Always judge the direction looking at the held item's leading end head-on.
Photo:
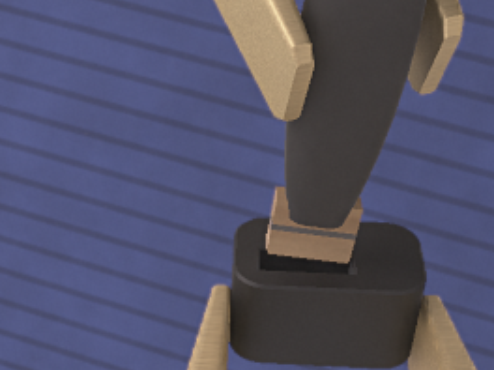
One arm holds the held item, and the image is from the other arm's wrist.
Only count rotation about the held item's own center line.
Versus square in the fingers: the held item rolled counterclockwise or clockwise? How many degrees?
counterclockwise, 18 degrees
